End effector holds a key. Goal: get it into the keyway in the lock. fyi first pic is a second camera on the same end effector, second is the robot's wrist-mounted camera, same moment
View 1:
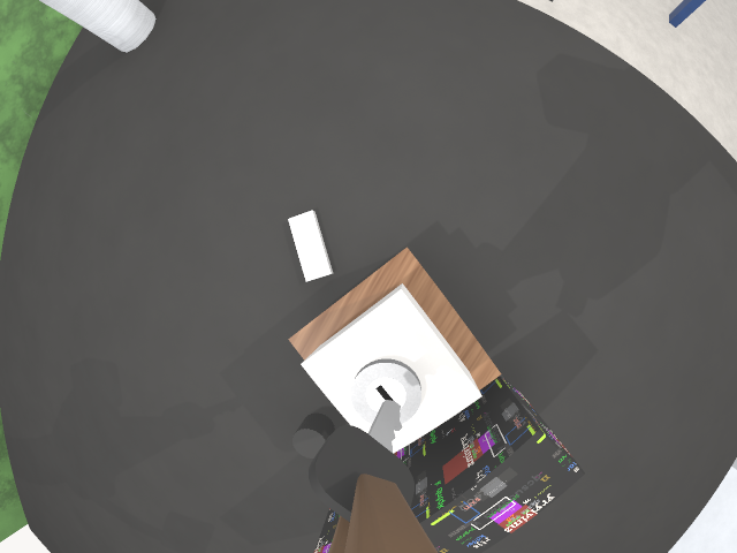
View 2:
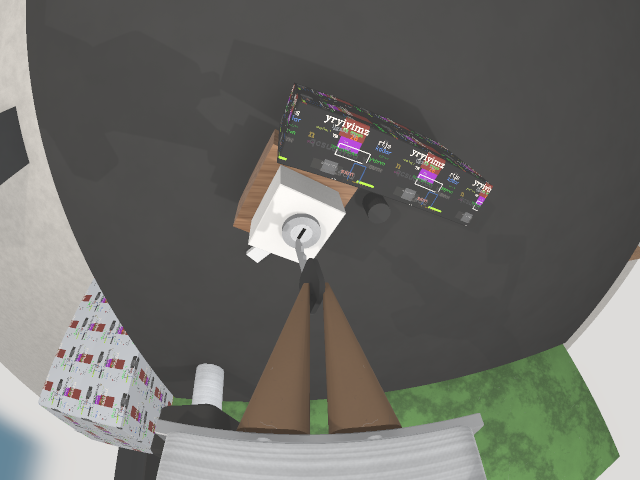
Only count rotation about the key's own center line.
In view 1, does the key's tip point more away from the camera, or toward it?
away
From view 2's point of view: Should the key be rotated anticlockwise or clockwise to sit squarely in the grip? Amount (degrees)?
19° anticlockwise
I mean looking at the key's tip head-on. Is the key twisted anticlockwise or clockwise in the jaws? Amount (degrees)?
19° anticlockwise
